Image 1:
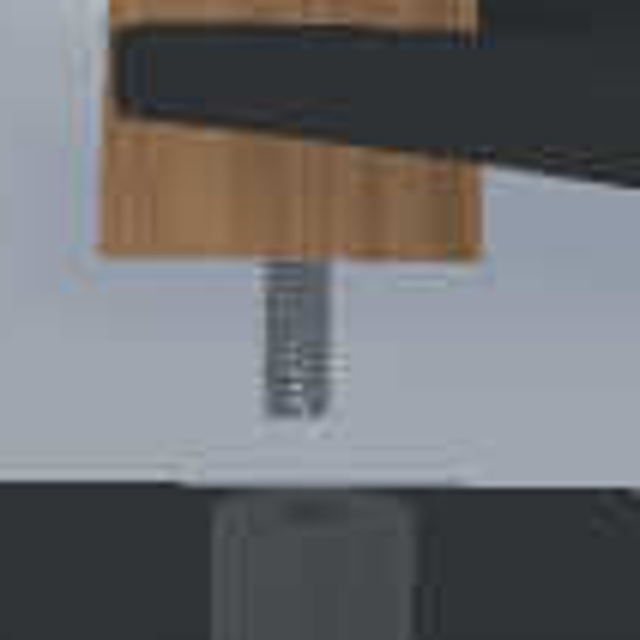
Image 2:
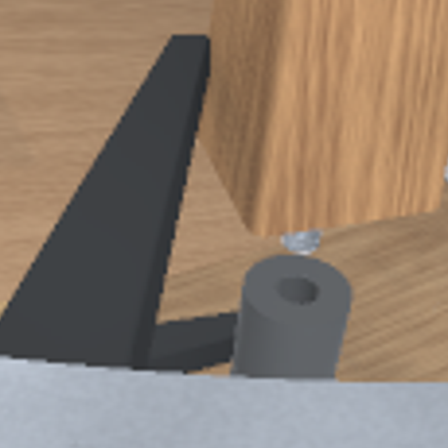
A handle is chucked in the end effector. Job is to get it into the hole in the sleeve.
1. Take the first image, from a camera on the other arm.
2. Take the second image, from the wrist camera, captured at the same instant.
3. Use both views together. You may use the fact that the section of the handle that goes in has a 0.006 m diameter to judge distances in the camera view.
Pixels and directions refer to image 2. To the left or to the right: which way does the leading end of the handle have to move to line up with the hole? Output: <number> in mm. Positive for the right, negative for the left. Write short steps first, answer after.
Tip at (300, 242), hole at (298, 289)
Gap along the axis ≈ 8.7 mm
Pushed straight in, it lands at (293, 283)
Its miss has a component of 5.8 px to the left
Scale that way ≈ 6.25 px/mm
Offset = 5.8 / 6.25 = 0.9 mm
Answer: +0.9
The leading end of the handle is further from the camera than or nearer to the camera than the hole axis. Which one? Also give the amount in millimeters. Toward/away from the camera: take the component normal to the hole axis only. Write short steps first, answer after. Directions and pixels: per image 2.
Image 2: tip at (300, 242), hole at (298, 289)
Image 1: tip at (296, 413), hole at (312, 511)
Let g be the gap along the axis, d the offset away from image 2's camera, and s the offset to the right in image 2
s ≈ -0.9 mm
In image 2 it looks 7.3 mm out along the axis: 0.76 g + 0.65 d = 7.3
In image 1 it looks -1.4 mm across the axis (right is positive): -0.87 d + 0.5 s = -1.4
Solving: g = 8.7 mm, d = 1.1 mm
Answer: 1.1 mm further
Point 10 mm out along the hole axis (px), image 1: (313, 398)
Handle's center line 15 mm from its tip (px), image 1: (297, 237)
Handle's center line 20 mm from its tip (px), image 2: (317, 137)
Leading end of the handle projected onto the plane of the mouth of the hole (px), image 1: (295, 512)
